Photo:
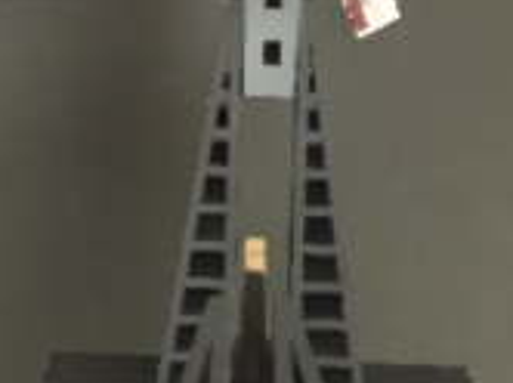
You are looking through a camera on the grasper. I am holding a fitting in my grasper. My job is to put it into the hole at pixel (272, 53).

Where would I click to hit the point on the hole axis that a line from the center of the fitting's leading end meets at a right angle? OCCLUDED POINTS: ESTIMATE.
(276, 195)

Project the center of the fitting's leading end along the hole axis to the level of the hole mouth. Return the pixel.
(256, 96)

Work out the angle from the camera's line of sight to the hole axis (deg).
22.2°

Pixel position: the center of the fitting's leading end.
(255, 251)

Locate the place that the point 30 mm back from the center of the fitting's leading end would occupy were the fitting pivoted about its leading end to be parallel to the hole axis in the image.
(254, 369)

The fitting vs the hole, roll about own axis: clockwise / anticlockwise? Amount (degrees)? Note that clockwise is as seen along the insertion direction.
Unclear from this view: somewhere between 24.0° clockwise and 10.0° anticlockwise. I'd look again from closer, or from another side.

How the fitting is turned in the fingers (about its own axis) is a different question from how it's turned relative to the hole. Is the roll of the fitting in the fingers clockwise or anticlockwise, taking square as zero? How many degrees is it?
Can't tell exactly from this view: probably between 5.0° clockwise and 29.0° anticlockwise. A closer look or another angle would help.

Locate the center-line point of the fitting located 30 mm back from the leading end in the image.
(252, 370)

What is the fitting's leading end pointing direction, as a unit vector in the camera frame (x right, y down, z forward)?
[0.04, -0.28, 0.96]

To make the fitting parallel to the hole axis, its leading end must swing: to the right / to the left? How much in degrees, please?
Left, 0.7°

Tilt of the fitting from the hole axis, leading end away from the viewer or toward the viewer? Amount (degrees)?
Toward, 0.6°

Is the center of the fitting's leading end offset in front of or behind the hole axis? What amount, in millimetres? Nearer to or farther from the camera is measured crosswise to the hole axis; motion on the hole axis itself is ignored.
Behind, 11.0 mm

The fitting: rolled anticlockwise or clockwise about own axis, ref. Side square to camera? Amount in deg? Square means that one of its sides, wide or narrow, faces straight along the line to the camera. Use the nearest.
Can't tell exactly from this view: somewhere between 25.0° clockwise and 10.0° anticlockwise. I'd look again from closer, or from another side.
